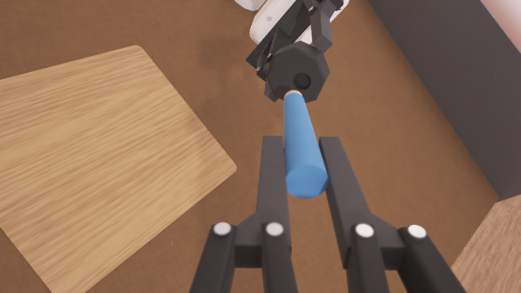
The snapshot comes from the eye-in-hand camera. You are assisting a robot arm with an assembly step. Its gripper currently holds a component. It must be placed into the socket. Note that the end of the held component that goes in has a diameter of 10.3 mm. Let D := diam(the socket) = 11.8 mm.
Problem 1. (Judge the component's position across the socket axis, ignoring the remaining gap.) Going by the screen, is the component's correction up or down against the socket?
The correction is down on the screen.

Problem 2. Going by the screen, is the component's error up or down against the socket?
The error is up on the screen.

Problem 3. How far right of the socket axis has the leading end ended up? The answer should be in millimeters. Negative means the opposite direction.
3

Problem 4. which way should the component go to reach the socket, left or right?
left

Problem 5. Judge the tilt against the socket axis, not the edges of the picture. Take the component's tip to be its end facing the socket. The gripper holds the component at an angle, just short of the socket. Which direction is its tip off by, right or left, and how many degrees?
Left, 19 degrees

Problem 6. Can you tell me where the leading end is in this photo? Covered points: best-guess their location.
(293, 97)

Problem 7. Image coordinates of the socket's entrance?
(301, 81)

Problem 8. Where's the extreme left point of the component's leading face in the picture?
(285, 97)

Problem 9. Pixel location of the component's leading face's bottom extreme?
(292, 105)

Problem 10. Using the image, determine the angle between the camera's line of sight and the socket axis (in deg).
26°

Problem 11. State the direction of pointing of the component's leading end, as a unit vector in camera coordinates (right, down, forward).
[0.01, -0.54, 0.84]

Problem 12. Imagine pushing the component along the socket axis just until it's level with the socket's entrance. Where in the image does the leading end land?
(306, 77)

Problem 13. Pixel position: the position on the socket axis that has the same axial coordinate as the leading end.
(288, 101)
